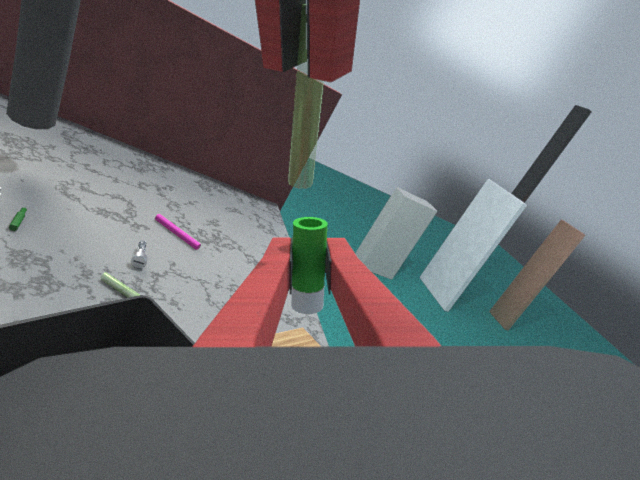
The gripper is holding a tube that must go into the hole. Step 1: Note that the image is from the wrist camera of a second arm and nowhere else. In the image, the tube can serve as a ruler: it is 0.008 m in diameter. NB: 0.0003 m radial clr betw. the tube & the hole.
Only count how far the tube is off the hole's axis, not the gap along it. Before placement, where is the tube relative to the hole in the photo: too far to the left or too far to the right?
It's too far to the left.

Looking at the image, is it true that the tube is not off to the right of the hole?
Yes

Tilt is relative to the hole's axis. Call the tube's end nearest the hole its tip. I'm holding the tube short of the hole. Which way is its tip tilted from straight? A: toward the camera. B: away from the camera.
B

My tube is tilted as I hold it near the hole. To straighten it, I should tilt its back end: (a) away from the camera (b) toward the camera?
a

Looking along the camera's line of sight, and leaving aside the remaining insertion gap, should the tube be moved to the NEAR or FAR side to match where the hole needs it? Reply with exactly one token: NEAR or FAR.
FAR

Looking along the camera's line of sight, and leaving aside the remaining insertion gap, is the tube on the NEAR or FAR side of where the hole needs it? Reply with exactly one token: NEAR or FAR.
NEAR

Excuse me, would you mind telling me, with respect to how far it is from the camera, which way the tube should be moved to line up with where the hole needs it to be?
Farther from the camera

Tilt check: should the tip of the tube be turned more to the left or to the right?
right

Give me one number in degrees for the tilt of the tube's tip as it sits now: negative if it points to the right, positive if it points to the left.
+3°
